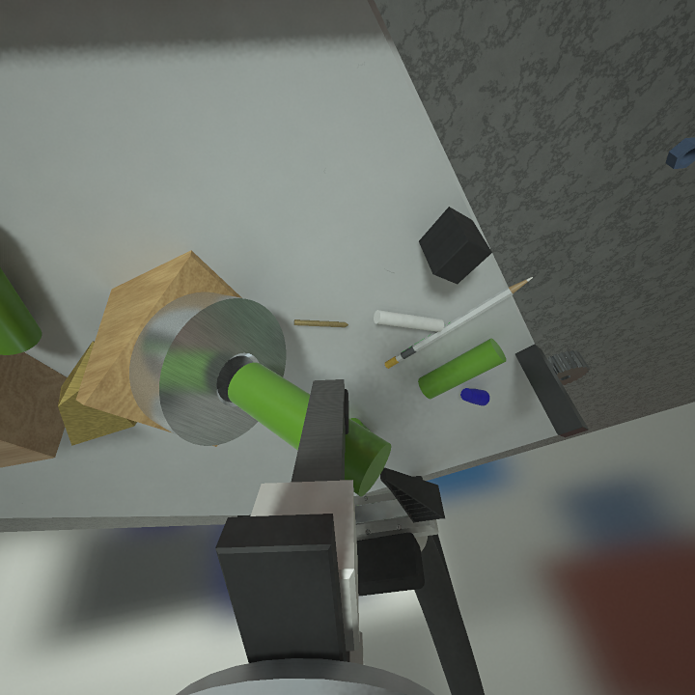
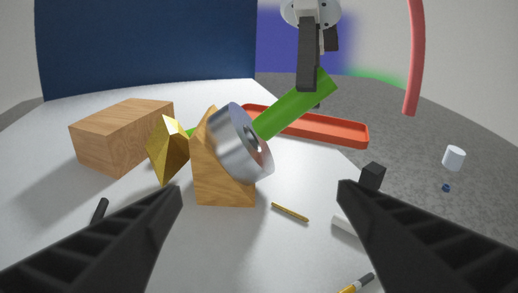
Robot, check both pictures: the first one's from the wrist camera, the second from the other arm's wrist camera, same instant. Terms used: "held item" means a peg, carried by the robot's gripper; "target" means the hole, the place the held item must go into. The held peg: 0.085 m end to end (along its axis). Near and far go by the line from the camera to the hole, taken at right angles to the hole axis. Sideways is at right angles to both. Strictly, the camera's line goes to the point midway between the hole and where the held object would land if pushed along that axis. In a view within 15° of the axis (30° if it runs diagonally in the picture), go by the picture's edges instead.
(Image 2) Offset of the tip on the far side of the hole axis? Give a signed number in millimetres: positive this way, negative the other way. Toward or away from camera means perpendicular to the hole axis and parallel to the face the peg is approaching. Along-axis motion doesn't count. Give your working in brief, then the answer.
Image 2: tip at (260, 130), hole at (252, 138)
Image 1: tip at (247, 383), hole at (240, 379)
Let g be the gap along the axis, d the offset away from image 2's camera, and s the offset downward in image 2
s ≈ -2.1 mm
In image 2 it looks 10.9 mm out along the axis: 0.97 g + 0.26 d = 10.9
In image 1 it looks 4.4 mm out along the axis: 0.7 g - 0.63 d + 0.33 s = 4.4
Solving: g = 10.3 mm, d = 3.4 mm
Final answer: 3.4

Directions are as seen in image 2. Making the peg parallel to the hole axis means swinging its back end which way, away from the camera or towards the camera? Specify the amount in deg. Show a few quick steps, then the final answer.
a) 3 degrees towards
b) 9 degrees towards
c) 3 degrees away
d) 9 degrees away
If it were straight, the peg would be seen about 78° from end-on
It's seen about 69° from end-on
Its back end leans 78 - 69 = 9° towards the camera, so its tip points away from the camera
Final answer: d

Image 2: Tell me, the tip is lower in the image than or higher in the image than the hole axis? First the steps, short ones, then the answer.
Tip at (260, 130), hole at (252, 138)
Gap along the axis ≈ 10.4 mm
Pushed straight in, it lands at (251, 135)
Its miss has a component of 2.1 px up in the image
Scale that way ≈ 1.0 px/mm
Offset = 2.1 / 1.0 = 2.1 mm
Final answer: Higher

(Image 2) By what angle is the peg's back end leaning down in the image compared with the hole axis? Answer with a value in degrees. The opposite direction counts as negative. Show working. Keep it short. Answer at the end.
Tip at (260, 130)
50 mm back along its center line: (299, 99)
If it were straight, that would be at (303, 104)
The difference has a component of 6.0 px up in the image
At about 1.05 px/mm, that's 6.0 / 1.05 = 5.7 mm
Its back end leans asin(5.7 / 50) = 7° that way, so its tip points down in the image
Final answer: -7

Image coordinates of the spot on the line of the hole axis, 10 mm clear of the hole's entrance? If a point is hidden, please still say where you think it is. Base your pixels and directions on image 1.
(252, 384)

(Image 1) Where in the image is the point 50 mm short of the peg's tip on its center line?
(315, 428)

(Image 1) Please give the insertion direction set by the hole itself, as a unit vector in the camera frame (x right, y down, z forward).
[-0.84, -0.21, 0.50]

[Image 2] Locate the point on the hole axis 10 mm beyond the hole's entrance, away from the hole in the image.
(260, 133)

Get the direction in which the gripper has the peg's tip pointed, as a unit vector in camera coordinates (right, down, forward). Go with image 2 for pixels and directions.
[-0.73, 0.55, 0.40]

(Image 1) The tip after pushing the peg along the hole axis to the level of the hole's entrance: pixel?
(235, 378)

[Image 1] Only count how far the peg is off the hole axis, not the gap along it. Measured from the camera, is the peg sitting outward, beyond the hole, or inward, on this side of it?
Inward

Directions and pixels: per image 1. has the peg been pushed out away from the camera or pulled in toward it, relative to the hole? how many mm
pulled in toward the camera, 4.0 mm
